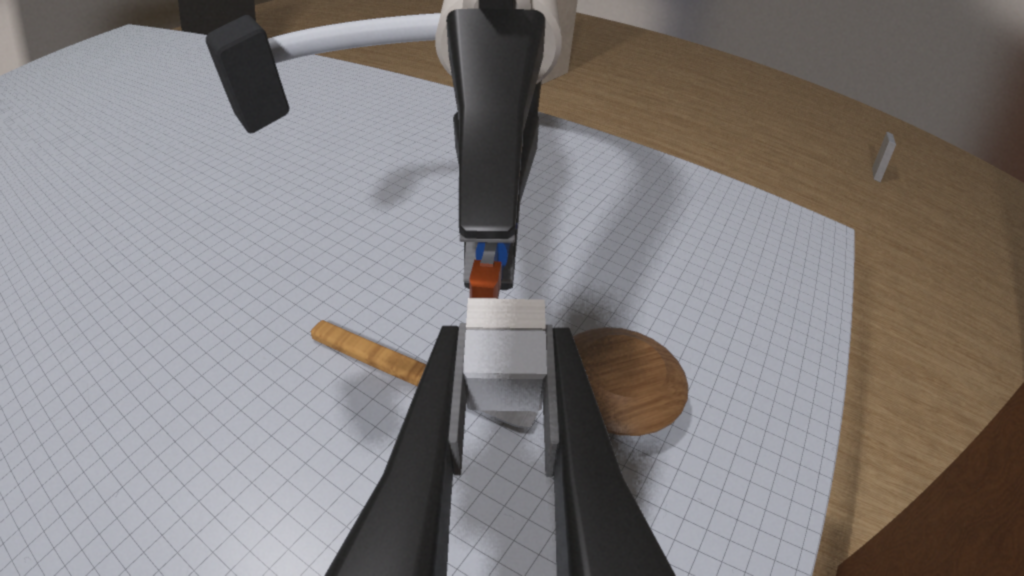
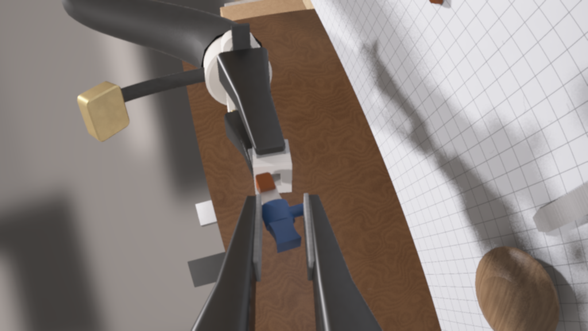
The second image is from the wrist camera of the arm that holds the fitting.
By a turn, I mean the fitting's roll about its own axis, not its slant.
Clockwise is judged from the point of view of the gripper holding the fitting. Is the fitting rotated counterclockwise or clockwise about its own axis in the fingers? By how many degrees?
Clockwise, 1 deg
